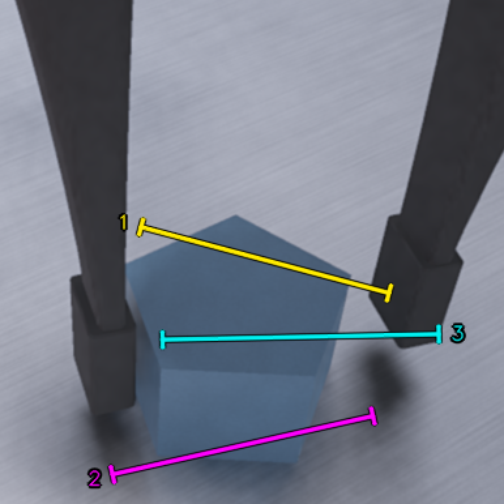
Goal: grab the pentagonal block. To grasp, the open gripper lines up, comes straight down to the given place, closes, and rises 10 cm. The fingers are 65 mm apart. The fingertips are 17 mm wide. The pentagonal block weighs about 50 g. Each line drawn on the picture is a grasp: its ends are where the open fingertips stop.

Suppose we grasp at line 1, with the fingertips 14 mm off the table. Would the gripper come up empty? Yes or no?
Yes
